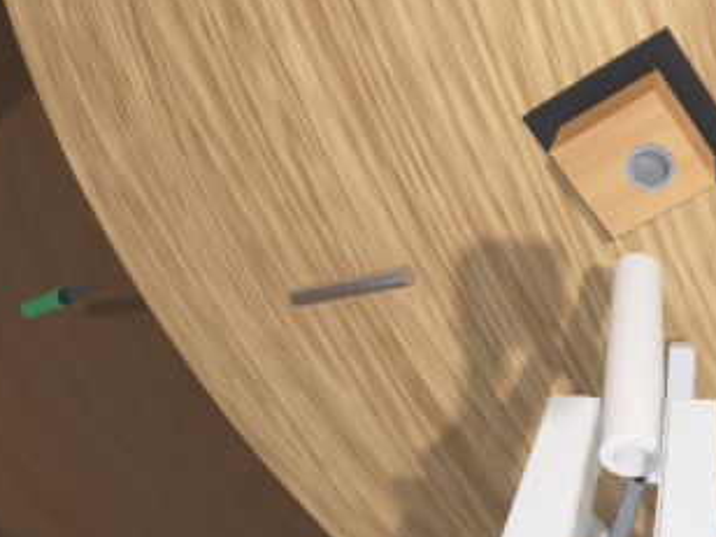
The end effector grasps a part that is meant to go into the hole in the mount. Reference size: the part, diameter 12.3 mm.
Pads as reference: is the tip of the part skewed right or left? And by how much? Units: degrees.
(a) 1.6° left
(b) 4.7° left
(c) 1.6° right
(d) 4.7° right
b

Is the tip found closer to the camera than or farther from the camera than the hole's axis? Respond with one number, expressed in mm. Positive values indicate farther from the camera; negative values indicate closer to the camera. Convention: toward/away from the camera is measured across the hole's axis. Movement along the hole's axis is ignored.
4.7

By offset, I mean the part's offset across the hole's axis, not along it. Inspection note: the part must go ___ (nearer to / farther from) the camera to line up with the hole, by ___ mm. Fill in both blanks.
Nearer to, 4.7 mm
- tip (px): (637,273)
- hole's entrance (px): (650,167)
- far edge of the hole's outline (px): (648,185)
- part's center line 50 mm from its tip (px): (633,419)
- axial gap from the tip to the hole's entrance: 52.9 mm
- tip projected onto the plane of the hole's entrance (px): (648,181)
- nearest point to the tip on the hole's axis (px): (638,258)
